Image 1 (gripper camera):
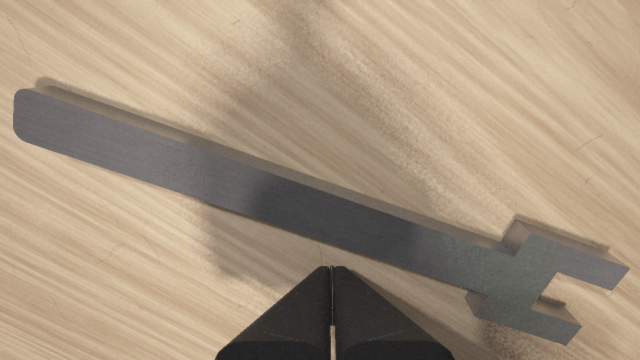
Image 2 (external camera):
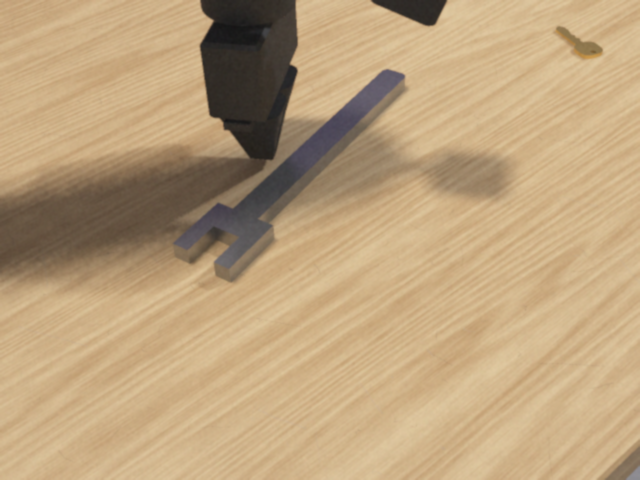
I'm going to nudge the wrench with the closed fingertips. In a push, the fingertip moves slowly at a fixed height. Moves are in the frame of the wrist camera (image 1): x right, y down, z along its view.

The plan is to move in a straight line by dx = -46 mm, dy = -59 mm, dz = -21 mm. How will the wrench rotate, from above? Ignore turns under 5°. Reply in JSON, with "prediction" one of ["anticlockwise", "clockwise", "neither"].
{"prediction": "clockwise"}

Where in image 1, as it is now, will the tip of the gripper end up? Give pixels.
[207, 136]

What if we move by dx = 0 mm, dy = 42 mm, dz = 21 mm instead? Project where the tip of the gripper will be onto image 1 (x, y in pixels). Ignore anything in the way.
[330, 355]
